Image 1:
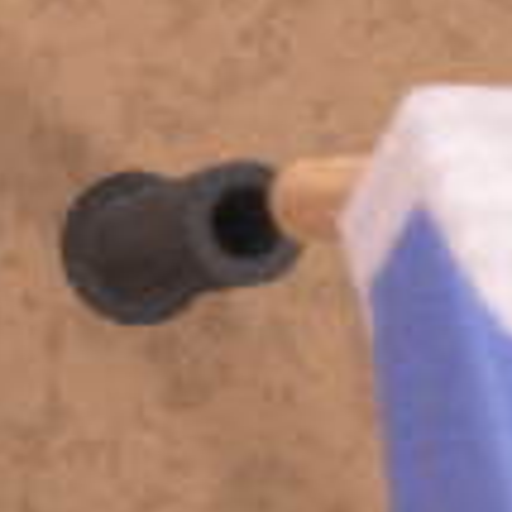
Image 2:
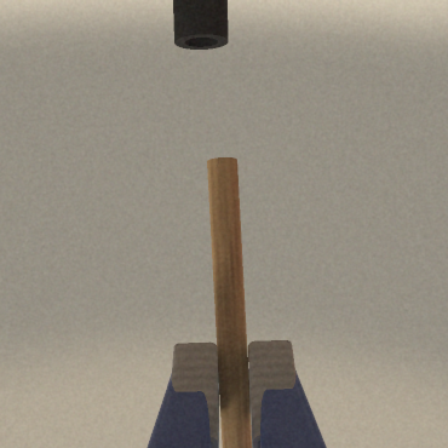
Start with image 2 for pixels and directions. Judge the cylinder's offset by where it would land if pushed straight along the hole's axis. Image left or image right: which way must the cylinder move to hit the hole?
Image left
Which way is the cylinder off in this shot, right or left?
It's off to the right.
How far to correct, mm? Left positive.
2.9 mm
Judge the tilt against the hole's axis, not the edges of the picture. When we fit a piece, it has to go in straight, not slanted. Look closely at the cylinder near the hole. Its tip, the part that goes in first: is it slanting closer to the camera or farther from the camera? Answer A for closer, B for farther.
B
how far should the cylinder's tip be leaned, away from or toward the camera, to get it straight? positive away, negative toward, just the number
-4.6°
